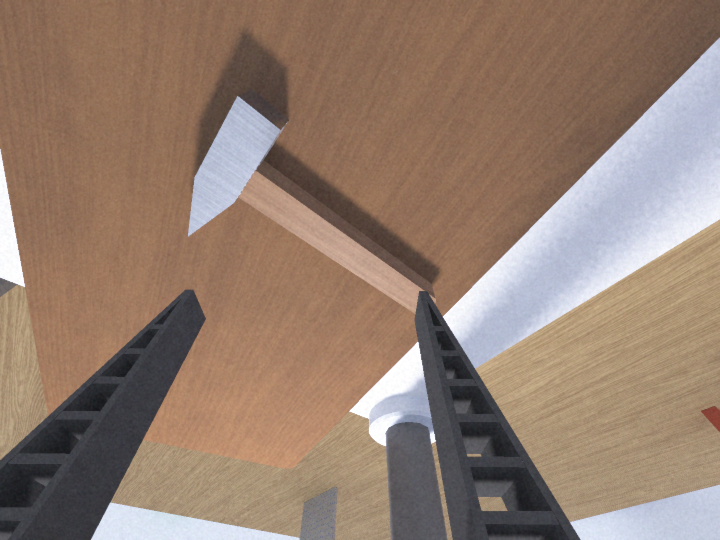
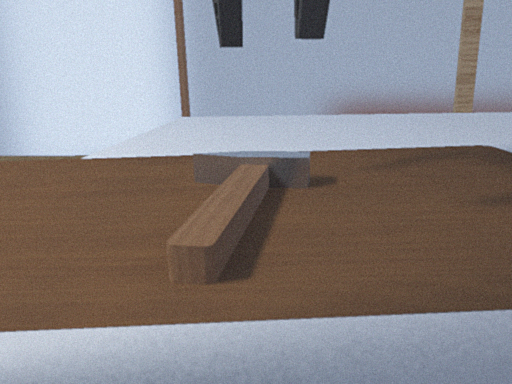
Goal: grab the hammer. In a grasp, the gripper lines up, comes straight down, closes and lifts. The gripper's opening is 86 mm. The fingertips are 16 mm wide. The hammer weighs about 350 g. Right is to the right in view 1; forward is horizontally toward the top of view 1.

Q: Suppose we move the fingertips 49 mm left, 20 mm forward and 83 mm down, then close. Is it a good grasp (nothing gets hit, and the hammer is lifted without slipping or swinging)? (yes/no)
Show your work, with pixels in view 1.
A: Open fingertips: (163, 178) and (313, 179)
Their height above the table: 19 mm
Way in: clear.
The fingers overlap it by 5 mm from their tips.
Width at the pads: 38 mm
Once gripped, the pads press on it about 5° from head-on.
Weight: about 350 g
Center of mass: (247, 173), 12 mm horizontally from the middle of where it's gripped
The pads can hold that.
Answer: yes
